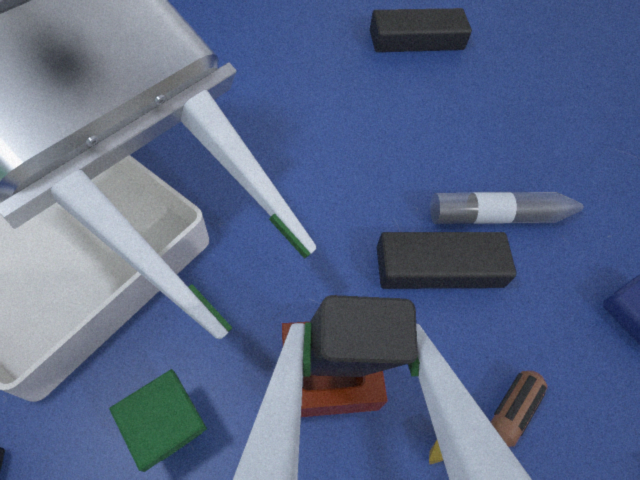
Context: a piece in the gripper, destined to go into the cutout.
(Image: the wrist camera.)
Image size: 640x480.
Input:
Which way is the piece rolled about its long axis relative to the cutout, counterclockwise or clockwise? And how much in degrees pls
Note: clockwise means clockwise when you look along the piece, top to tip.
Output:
5.5 degrees clockwise
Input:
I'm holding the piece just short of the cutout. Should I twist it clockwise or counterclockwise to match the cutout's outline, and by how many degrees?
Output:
Counterclockwise, 5.5 degrees.
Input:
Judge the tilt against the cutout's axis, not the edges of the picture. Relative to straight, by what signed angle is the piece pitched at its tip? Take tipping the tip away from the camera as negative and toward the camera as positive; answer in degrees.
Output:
-8.4°
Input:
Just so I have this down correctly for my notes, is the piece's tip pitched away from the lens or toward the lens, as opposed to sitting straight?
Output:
Away
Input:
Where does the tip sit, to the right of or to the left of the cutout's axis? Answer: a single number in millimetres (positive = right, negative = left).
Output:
0
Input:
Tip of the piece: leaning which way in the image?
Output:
Left
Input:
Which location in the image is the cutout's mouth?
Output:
(330, 366)
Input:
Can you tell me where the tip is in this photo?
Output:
(333, 353)
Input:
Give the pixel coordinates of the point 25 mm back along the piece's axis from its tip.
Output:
(342, 347)
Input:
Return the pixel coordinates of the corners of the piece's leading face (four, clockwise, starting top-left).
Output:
(303, 332), (363, 334), (363, 374), (302, 373)
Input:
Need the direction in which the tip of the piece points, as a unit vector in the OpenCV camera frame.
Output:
[-0.12, 0.33, 0.94]
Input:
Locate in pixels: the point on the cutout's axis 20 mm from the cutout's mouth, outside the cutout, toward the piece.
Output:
(334, 354)
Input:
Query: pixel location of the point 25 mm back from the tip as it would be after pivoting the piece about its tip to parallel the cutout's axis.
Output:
(338, 336)
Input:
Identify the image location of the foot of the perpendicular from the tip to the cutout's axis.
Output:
(333, 356)
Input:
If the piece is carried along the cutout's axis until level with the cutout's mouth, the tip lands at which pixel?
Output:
(330, 363)
